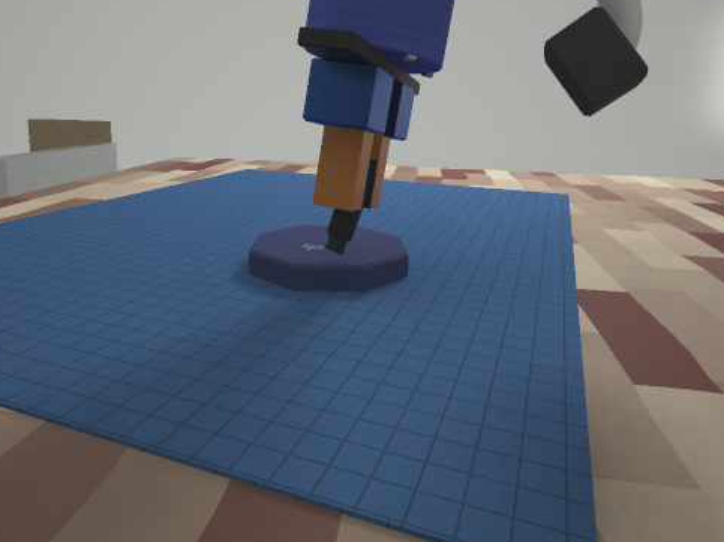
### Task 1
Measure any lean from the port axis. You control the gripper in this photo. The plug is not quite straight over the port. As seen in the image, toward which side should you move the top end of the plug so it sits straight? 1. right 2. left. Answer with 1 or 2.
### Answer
2
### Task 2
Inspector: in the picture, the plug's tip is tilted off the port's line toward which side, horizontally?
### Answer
Left
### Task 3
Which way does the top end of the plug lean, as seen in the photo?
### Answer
Right
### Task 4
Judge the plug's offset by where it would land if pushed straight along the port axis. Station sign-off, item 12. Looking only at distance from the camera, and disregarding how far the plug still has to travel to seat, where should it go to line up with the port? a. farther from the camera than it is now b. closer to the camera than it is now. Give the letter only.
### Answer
a
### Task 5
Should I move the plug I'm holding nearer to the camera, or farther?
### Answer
I should move it farther.
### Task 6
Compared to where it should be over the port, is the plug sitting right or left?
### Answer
right
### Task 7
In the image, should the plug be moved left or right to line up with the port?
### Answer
Left
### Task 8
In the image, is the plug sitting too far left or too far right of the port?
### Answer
Right
